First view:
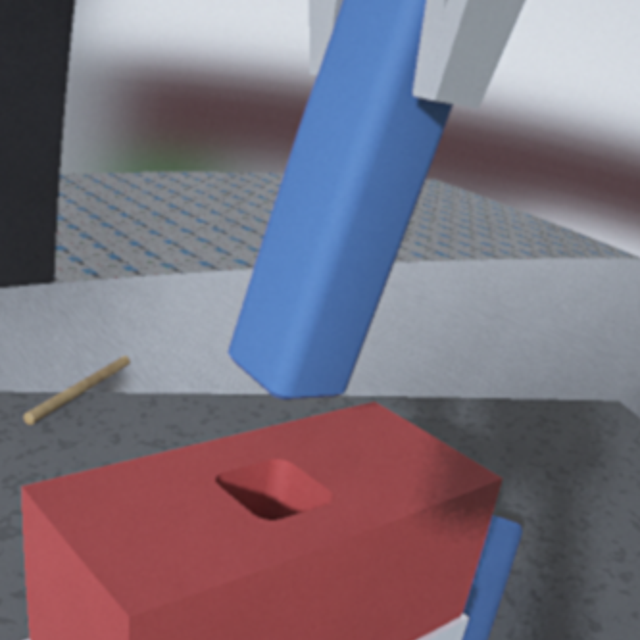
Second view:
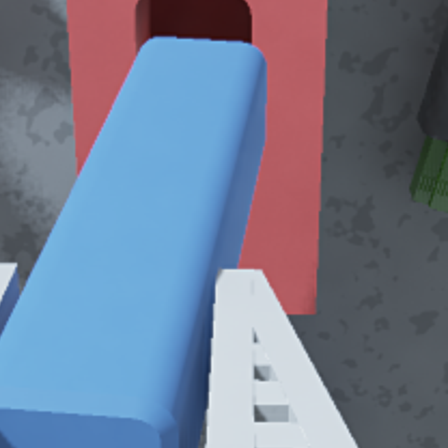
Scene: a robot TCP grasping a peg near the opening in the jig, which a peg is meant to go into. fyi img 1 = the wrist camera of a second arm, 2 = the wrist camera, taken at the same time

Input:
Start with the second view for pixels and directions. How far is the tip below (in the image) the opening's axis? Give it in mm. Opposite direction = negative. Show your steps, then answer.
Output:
Tip at (204,96), opening at (193,50)
Gap along the axis ≈ 20.1 mm
Pushed straight in, it lands at (208,55)
Its miss has a component of 5.5 px toward the bottom of the picture
Scale that way ≈ 6.83 px/mm
Offset = 5.5 / 6.83 = 0.8 mm
So: +0.8
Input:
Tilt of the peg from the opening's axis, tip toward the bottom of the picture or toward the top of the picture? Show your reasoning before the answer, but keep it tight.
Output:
Tip at (204,96)
50 mm back along its center line: (129,317)
If it were straight, that would be at (186,258)
The difference has a component of 62.3 px toward the bottom of the picture
At about 9.71 px/mm, that's 62.3 / 9.71 = 6.4 mm
Its rear end leans asin(6.4 / 50) = 7° that way, so its tip points toward the top of the picture
So: up
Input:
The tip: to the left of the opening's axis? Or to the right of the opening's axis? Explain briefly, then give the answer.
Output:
Tip at (204,96), opening at (193,50)
Gap along the axis ≈ 20.1 mm
Pushed straight in, it lands at (208,55)
Its miss has a component of 15.1 px right
Scale that way ≈ 6.94 px/mm
Offset = 15.1 / 6.94 = 2.2 mm
So: right
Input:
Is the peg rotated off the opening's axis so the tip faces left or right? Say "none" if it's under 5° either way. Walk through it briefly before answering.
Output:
Tip at (204,96)
50 mm back along its center line: (129,317)
If it were straight, that would be at (186,258)
The difference has a component of 61.3 px left
At about 10.84 px/mm, that's 61.3 / 10.84 = 5.7 mm
Its rear end leans asin(5.7 / 50) = 7° that way, so its tip points right
So: right
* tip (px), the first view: (285,376)
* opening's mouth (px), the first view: (274,488)
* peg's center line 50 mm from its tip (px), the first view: (387,83)
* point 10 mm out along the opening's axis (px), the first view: (281,437)
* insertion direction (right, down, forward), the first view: [-0.15, 0.89, 0.44]
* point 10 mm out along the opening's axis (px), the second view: (190,69)
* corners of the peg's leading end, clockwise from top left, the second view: (148,41), (259,48), (257,149), (152,141)
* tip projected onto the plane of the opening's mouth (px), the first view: (270,481)
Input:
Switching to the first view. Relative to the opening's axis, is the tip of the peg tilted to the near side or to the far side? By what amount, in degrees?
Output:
0°
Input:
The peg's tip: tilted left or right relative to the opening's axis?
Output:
left
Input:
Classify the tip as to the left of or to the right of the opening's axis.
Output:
left
